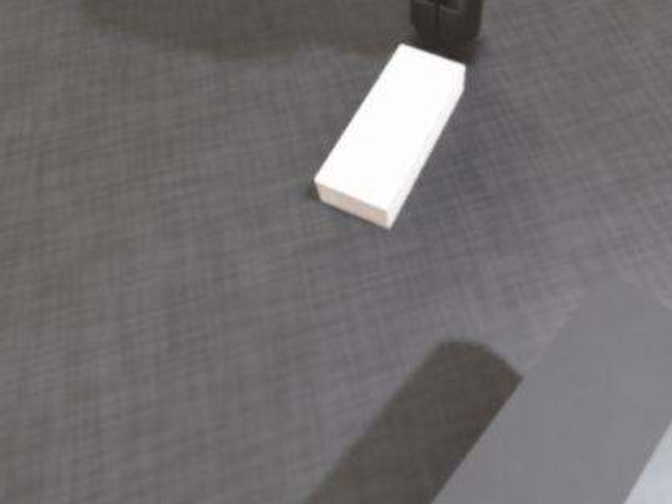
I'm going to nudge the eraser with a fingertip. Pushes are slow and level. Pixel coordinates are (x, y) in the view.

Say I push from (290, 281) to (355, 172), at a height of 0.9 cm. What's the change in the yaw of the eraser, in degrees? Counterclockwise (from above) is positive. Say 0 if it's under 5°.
0
